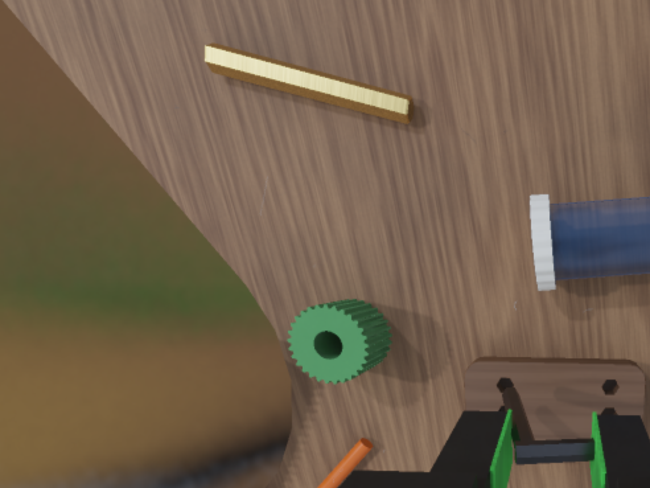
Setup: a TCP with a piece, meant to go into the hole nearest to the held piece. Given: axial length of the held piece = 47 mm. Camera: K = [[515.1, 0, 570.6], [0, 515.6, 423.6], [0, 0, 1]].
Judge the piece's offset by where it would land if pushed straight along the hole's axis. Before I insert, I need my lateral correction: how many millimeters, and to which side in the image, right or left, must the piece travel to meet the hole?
3.2 mm, left

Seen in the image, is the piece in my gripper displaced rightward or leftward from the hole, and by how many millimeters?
Rightward, 3.2 mm

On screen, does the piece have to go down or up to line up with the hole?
Down

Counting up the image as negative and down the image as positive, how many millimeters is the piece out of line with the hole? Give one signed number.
-0.9 mm

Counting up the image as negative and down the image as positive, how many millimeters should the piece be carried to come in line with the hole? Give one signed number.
+0.9 mm

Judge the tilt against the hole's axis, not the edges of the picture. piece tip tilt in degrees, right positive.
-10

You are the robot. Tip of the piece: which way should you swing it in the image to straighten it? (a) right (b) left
a

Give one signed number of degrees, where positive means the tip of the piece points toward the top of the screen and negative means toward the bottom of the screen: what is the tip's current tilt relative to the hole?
3
